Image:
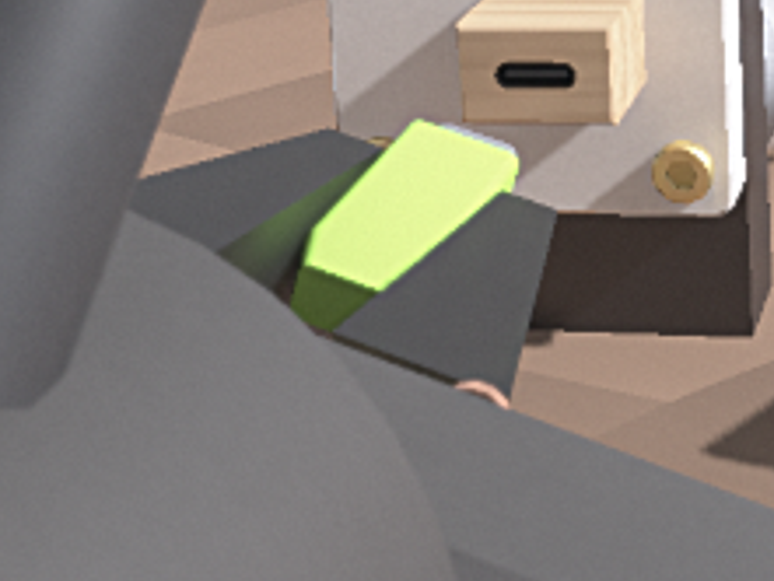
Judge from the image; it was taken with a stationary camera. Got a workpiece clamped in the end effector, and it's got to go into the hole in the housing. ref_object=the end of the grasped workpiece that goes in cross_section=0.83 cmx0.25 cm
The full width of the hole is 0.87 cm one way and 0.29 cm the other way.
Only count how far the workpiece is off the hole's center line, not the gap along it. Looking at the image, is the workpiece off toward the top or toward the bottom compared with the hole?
It's off toward the bottom of the image.
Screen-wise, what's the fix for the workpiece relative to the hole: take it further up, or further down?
Take it further up on the screen.
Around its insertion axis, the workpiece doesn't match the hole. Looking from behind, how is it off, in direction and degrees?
Clockwise by 19°
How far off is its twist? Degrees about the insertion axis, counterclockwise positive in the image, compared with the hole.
-19
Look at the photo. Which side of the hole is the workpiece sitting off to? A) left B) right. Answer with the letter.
A
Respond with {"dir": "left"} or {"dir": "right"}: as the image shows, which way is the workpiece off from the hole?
{"dir": "left"}
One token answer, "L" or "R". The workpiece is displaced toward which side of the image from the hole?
L
